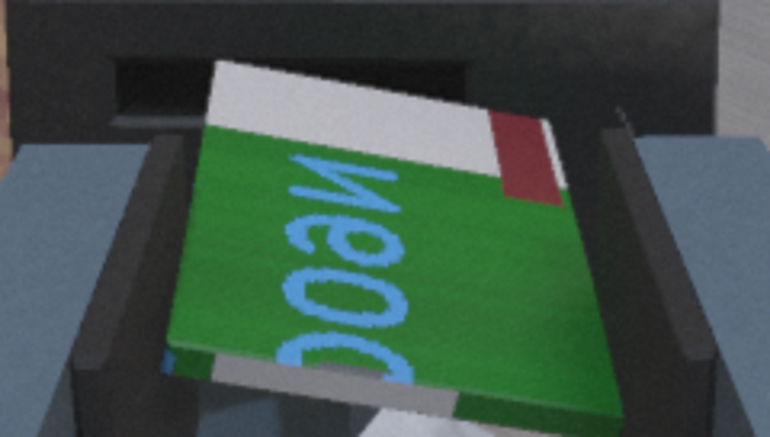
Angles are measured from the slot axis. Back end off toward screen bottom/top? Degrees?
Toward screen bottom, 15°

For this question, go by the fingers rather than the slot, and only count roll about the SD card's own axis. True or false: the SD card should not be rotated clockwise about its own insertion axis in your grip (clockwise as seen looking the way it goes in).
True

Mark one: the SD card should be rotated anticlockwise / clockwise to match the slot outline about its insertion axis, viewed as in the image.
anticlockwise

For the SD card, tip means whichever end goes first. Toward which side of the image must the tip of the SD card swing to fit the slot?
Right

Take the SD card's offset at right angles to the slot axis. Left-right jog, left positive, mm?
7.1 mm

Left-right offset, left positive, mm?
-7.1 mm

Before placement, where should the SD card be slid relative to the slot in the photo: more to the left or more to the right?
It should be slid more to the left.
